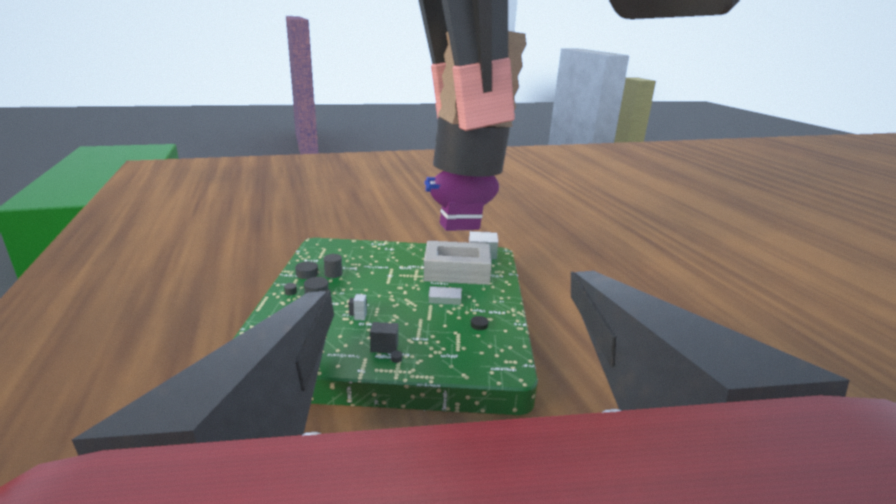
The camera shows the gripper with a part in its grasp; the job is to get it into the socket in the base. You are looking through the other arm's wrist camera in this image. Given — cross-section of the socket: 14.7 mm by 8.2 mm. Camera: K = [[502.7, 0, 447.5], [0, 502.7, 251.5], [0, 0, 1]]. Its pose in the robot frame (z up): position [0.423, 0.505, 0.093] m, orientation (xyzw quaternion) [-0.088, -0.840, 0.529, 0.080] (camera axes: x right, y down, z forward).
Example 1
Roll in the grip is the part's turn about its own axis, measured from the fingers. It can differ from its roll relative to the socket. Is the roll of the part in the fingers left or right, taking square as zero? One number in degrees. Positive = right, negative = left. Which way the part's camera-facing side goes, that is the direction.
1
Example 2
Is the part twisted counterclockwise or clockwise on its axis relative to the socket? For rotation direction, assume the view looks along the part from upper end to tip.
counterclockwise
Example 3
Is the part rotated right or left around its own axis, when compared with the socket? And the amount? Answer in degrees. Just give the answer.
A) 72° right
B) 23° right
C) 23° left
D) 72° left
B
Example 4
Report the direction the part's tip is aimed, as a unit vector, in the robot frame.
[0.08, 0.00, -1.00]
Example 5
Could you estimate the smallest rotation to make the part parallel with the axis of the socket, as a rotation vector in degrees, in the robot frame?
[0, 5, 0]
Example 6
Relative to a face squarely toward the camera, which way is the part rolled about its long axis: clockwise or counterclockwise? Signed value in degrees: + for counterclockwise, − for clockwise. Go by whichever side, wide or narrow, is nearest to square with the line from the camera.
25
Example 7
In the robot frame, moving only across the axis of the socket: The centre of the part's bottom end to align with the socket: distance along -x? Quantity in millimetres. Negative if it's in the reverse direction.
-0.5
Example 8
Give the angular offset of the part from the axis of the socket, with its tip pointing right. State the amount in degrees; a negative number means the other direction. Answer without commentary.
-5
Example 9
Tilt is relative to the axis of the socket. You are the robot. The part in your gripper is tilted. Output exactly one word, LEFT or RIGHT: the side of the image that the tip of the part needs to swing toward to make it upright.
RIGHT
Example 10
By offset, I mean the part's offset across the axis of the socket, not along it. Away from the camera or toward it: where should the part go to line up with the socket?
Toward it
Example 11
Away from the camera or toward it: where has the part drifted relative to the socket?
Away from it
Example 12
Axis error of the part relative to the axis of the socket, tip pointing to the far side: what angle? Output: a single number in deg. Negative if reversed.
-1
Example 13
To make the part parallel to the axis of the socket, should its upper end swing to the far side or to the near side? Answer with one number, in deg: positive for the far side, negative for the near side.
-1
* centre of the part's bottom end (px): x=459, y=227
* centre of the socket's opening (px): x=458, y=251
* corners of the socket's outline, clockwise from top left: x=437, y=245, x=478, y=247, x=479, y=257, x=436, y=255
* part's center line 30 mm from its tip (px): x=471, y=142
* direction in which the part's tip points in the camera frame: [-0.12, 0.90, 0.41]
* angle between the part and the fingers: 15°
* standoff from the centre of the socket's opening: 8.5 mm
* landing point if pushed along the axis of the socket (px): x=458, y=249
